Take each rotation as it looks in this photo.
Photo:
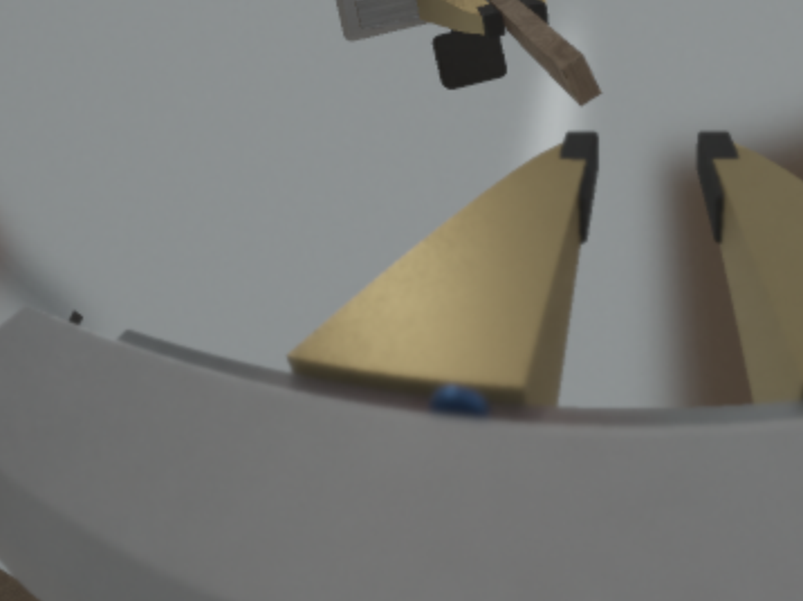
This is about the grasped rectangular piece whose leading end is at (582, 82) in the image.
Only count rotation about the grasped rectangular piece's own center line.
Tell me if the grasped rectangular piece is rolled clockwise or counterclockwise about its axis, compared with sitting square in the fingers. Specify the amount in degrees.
Counterclockwise, 19°
